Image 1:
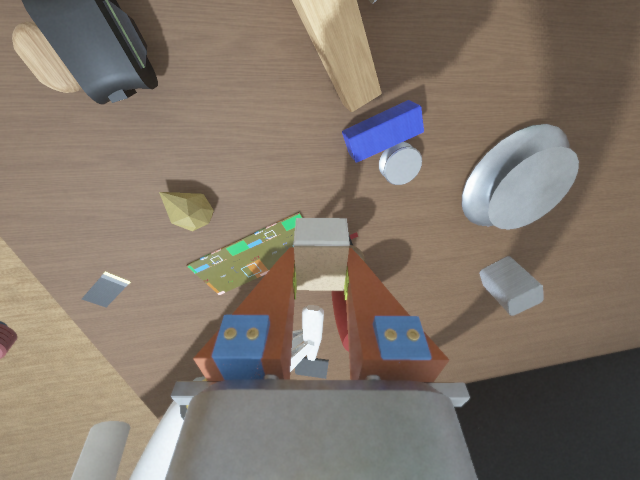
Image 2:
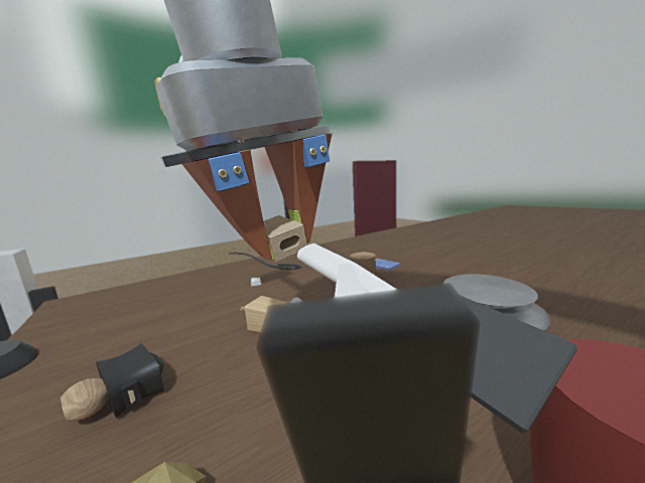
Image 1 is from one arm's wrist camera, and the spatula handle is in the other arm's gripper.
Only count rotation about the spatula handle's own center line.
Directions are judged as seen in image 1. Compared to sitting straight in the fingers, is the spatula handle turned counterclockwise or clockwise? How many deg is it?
Clockwise, 7°
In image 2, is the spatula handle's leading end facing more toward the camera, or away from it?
Away
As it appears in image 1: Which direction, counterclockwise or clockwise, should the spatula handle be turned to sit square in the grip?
Counterclockwise
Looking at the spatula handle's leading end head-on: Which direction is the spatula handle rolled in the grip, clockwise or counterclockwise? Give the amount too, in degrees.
Clockwise, 7°
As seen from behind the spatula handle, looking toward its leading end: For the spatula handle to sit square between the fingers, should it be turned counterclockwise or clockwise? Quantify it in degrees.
Clockwise, 7°
